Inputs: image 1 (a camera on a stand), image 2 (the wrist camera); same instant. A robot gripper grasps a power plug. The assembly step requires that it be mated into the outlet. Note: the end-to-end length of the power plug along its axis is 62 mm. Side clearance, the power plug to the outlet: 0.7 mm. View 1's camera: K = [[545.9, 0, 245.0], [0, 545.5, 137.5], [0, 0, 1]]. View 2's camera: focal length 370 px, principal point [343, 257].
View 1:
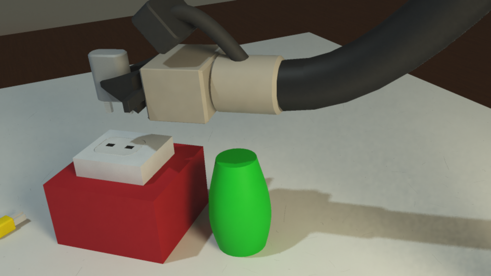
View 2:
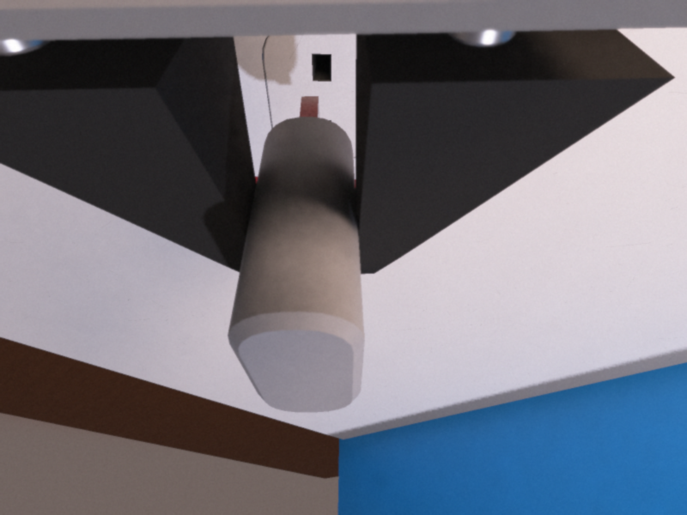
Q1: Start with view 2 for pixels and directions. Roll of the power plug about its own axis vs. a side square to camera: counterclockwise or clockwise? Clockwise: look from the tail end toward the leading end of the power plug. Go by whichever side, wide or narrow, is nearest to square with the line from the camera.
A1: counterclockwise
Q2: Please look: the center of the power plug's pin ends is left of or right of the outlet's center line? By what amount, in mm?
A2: left, 1 mm
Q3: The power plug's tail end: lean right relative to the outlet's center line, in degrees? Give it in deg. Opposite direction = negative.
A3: 2.1
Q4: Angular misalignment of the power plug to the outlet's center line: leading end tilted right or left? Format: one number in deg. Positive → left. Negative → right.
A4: 2.1
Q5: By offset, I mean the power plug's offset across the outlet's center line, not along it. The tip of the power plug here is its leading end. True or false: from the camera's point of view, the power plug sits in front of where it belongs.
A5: True
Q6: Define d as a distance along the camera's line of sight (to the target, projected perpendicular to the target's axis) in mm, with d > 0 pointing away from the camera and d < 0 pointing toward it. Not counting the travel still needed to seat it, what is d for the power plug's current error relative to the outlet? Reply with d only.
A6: -7
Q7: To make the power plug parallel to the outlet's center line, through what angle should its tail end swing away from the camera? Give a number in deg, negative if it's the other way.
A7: -0.9
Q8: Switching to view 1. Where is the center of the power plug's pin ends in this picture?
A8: [119, 112]
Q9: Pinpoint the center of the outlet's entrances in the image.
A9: [119, 146]
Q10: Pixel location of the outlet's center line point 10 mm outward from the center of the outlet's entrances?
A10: [118, 137]
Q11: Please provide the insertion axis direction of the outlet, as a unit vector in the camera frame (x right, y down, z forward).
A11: [0.06, 0.90, 0.44]
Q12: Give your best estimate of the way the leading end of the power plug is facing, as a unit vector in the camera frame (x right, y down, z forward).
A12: [0.09, 0.88, 0.46]
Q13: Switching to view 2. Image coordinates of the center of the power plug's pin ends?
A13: [314, 147]
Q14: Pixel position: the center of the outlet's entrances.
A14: [322, 101]
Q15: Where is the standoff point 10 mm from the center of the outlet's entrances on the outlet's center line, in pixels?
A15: [320, 117]
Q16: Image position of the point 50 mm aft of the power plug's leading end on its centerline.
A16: [306, 314]
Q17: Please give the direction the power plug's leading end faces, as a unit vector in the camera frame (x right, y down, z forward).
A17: [-0.02, -0.78, 0.62]
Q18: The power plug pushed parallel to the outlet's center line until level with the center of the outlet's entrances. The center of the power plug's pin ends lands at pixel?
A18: [321, 82]
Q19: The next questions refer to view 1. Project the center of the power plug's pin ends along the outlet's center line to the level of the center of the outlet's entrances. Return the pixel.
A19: [125, 146]
